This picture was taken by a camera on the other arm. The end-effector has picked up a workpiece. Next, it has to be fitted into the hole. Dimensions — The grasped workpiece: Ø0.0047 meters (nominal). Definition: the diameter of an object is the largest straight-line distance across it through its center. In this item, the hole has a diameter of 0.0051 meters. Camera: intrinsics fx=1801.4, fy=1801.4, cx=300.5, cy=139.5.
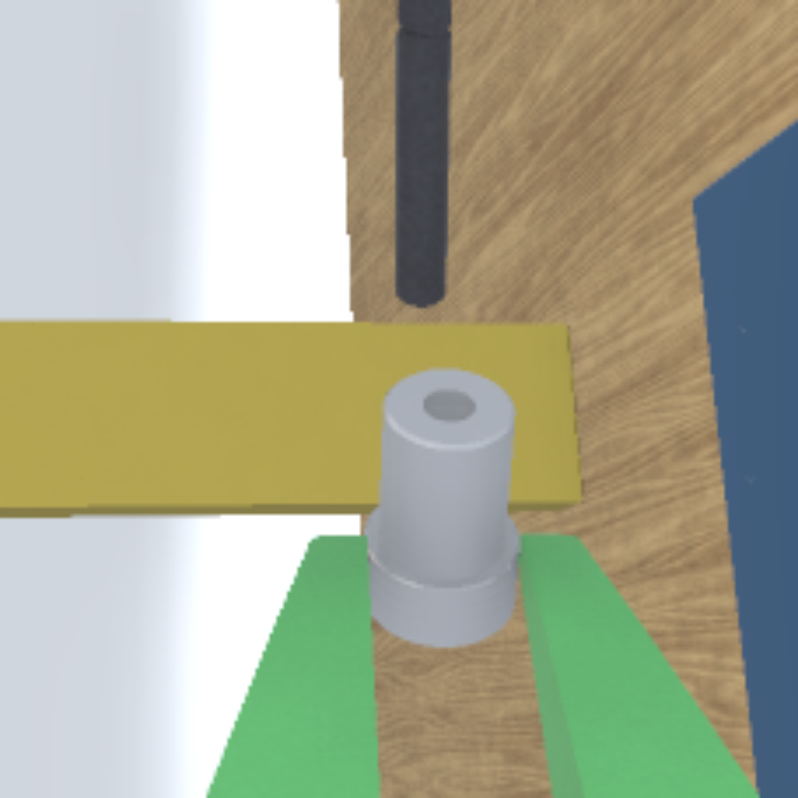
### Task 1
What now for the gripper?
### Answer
Shift the workpiece 3.2 mm to the right and 0.6 mm away from the viewer. Then guide it straight in.
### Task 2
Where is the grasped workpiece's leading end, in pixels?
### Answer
(420, 296)
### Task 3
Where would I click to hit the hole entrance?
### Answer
(449, 405)
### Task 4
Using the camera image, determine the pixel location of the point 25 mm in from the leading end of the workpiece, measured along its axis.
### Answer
(423, 53)
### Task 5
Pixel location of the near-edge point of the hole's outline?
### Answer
(448, 421)
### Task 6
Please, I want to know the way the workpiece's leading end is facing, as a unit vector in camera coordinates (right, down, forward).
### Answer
[0.02, 0.88, 0.48]
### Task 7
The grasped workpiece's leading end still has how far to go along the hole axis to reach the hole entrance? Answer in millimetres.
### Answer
12.8 mm
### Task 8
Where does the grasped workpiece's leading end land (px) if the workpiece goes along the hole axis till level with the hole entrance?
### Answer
(415, 407)
